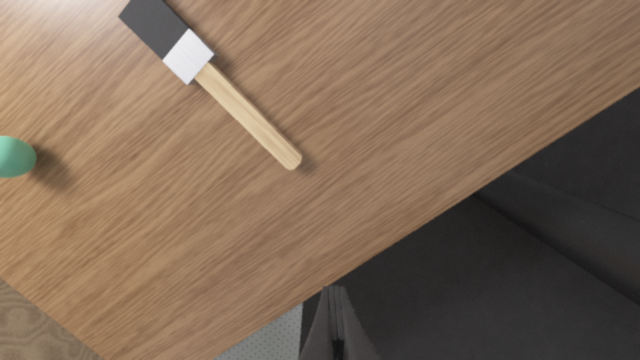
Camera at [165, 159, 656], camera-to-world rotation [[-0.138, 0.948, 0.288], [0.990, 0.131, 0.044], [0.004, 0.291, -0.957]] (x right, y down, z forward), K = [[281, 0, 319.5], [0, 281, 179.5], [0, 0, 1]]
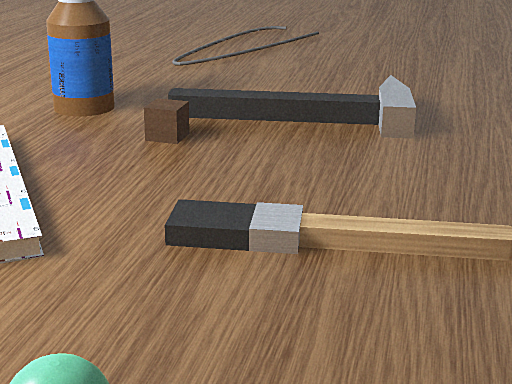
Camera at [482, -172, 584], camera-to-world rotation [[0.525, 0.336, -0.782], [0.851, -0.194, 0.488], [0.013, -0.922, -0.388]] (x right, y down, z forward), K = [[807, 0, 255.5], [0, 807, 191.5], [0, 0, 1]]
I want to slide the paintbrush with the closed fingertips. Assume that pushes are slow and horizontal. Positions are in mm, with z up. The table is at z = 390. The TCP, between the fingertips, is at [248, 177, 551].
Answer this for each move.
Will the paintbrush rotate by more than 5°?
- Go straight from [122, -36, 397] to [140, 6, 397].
No
